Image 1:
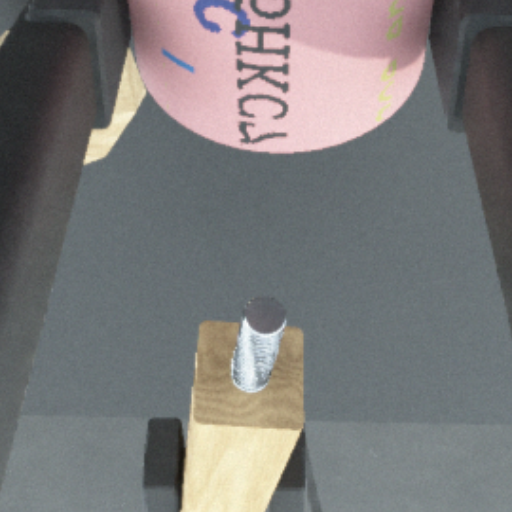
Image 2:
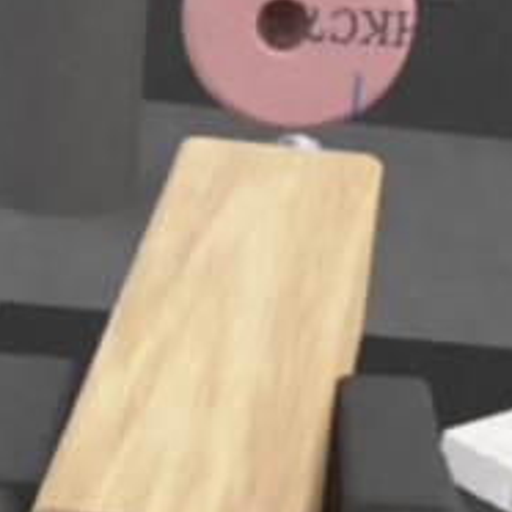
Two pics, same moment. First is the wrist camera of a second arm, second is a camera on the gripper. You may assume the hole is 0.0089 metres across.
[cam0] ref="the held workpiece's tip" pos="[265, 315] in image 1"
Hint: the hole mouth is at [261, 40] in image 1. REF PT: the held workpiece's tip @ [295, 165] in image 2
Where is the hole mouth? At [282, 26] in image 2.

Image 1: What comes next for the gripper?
Swing the held workpiece's tail end 7° to the right, pivoting on its leading end. Shift the held workpiece 2.6 mm further from the camera. Then slide it straight in.
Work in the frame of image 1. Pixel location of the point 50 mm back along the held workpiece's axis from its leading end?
[235, 430]
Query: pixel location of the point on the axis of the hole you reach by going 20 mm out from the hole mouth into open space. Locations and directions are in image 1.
[262, 135]
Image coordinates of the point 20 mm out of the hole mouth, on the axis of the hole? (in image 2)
[284, 64]
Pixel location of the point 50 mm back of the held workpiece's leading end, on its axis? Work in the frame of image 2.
[238, 355]
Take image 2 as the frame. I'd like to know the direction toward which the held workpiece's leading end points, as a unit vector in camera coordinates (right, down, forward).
[0.17, -0.53, 0.83]
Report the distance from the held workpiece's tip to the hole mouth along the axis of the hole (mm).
68.4 mm
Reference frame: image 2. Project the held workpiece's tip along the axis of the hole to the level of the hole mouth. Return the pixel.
[285, 9]
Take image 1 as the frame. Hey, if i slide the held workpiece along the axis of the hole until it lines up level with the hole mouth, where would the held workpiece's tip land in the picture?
[263, 55]
